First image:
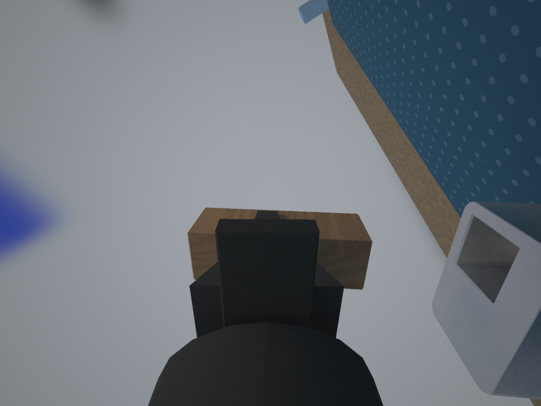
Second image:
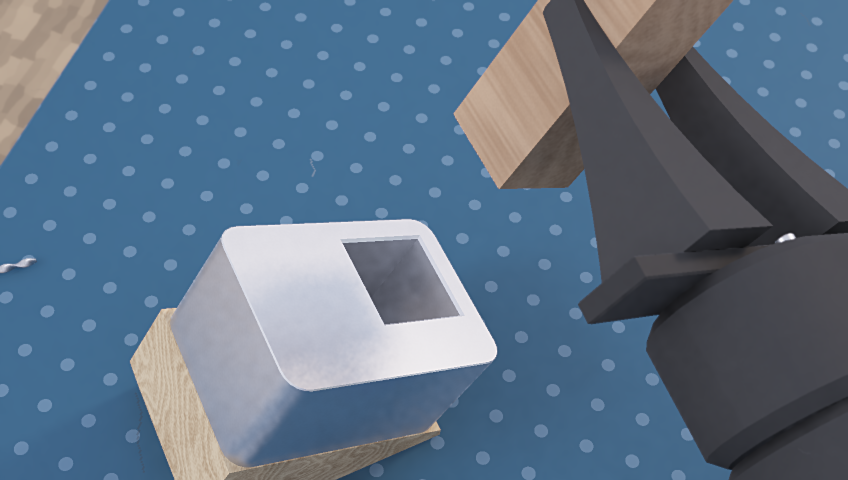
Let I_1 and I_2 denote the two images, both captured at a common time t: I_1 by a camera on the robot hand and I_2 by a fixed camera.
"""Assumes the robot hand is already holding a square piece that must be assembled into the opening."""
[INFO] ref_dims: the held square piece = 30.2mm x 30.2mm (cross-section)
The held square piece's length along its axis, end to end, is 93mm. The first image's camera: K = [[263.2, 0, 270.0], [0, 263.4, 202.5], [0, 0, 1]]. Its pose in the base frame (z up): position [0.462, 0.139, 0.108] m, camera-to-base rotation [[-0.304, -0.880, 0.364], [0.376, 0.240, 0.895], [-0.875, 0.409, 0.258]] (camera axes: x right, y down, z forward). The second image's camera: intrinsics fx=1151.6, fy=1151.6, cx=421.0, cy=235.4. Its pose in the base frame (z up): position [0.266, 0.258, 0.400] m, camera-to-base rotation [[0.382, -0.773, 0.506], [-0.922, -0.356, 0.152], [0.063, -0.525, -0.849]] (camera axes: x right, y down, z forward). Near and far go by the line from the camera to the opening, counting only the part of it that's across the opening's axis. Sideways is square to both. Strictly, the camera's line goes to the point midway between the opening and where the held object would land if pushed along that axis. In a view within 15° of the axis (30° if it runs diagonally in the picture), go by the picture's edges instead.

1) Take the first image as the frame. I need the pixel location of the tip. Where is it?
[361, 249]
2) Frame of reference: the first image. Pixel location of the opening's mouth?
[481, 257]
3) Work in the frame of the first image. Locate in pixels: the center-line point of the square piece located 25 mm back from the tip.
[316, 247]
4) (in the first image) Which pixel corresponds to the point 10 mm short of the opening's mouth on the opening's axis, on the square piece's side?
[462, 256]
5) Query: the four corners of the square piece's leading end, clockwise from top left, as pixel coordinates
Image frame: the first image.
[358, 215], [372, 241], [363, 287], [352, 256]
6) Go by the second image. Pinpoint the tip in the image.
[509, 152]
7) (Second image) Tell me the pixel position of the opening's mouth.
[403, 277]
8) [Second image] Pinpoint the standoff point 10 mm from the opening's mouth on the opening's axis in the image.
[417, 260]
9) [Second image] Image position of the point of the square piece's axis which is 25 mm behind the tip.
[555, 96]
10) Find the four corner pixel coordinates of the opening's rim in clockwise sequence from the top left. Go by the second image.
[343, 241], [419, 237], [461, 313], [385, 322]
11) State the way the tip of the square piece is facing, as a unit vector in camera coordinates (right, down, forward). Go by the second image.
[-0.49, 0.62, 0.61]
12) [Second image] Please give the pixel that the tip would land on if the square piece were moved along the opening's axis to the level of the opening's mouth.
[406, 279]
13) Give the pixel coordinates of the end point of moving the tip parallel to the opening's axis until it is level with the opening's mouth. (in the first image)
[483, 256]
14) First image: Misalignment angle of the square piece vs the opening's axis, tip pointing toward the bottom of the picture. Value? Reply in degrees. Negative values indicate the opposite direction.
-0.2
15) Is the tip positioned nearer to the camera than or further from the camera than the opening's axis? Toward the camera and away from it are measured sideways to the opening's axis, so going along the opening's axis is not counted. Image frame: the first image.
nearer
